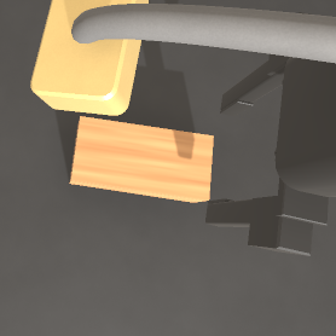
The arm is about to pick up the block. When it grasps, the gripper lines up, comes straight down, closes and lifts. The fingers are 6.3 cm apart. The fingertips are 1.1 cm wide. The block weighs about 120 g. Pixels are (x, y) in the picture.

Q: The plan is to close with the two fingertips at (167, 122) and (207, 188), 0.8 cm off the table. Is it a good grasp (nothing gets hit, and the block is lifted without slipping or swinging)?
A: No.
